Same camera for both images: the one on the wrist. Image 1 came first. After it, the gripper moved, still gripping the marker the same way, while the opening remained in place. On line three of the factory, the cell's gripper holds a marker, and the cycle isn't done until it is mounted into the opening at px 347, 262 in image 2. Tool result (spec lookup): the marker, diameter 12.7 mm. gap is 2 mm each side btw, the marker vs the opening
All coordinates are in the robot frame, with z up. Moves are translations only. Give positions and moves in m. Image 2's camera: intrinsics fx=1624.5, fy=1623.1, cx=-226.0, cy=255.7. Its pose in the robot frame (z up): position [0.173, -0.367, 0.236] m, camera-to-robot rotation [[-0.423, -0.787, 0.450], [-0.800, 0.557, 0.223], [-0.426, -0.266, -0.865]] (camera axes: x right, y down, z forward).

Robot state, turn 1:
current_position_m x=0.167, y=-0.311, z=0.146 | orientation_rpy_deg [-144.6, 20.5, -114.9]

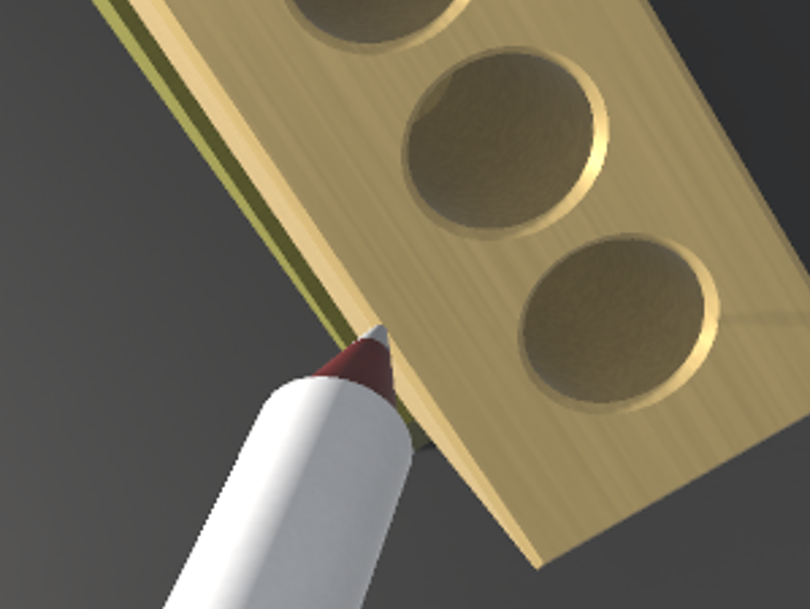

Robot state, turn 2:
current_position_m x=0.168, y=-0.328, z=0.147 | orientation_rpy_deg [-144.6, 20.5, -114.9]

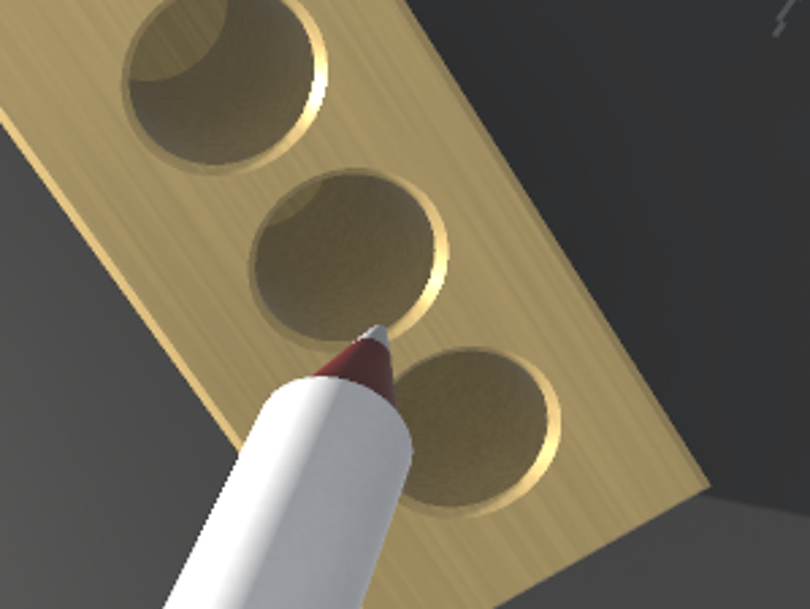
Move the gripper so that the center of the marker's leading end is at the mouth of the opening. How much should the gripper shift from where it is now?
x=0.006, y=-0.001, z=0.003
